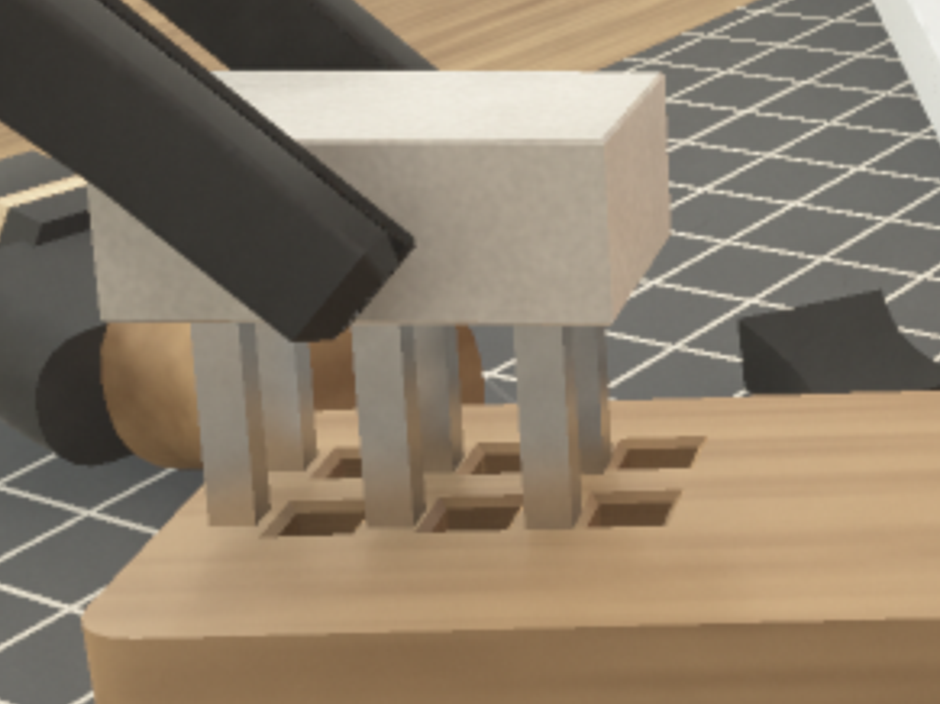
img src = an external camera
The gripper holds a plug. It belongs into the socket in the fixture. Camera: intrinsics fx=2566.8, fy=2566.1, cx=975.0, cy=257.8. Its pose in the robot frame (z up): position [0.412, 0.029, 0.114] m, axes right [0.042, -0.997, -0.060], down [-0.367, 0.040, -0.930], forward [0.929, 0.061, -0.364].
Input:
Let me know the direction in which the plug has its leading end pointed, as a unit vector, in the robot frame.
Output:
[-0.11, 0.05, -0.99]
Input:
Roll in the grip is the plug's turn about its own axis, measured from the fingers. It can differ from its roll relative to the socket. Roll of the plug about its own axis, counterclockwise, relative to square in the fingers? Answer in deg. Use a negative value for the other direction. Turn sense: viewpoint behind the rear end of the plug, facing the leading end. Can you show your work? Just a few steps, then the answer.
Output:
Across its leading end, its midline runs from (242,489) to (593,492)
Square in the fingers, that would run from (242,489) to (593,492)
So it's rolled about 0°
Answer: 0
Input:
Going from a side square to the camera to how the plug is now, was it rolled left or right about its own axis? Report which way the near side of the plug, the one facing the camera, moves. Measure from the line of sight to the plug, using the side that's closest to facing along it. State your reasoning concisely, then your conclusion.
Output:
Across its leading end, its midline runs from (242,489) to (593,492)
Square to the camera, that would run from (233,506) to (595,475)
So it's rolled about 16° left
Answer: Left
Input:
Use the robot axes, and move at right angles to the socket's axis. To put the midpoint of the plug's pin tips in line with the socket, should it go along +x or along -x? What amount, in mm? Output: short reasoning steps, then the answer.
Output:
Move right ≈ 5.8 mm, along [0.28, -0.96, -0.03]
Move to the far side ≈ 1.7 mm, along [0.96, 0.28, -0.09]
x: 5.8 × 0.28 + 1.7 × 0.96 = 3.3 mm
Answer: 3.3 mm +x
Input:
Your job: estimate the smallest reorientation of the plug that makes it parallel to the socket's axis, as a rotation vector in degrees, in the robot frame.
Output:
[-3, -1, 0]
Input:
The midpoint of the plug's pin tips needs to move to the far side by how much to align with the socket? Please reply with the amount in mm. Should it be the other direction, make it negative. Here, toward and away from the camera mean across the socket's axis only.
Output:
1.7
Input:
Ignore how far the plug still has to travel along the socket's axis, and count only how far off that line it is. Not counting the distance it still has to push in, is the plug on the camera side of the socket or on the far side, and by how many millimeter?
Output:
On the camera side, 1.7 mm.
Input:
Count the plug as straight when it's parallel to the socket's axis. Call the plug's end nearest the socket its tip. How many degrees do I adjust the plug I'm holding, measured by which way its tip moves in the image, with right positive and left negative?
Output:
3°
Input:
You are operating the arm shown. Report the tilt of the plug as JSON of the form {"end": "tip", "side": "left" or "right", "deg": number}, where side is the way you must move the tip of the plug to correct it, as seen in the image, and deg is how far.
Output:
{"end": "tip", "side": "right", "deg": 3}
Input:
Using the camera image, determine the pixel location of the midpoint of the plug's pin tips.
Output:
(417,490)
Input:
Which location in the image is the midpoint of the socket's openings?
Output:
(492,484)
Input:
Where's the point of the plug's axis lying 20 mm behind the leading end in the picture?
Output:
(399,242)
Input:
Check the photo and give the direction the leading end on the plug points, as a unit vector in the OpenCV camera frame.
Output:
[0.01, 0.96, 0.26]
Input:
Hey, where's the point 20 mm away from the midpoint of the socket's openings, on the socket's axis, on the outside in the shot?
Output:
(464,241)
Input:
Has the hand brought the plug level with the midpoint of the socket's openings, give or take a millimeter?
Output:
Yes
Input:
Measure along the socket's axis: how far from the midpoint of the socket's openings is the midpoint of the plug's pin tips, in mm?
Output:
0.9 mm
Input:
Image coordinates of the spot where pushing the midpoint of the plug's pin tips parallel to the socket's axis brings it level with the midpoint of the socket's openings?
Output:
(418,502)
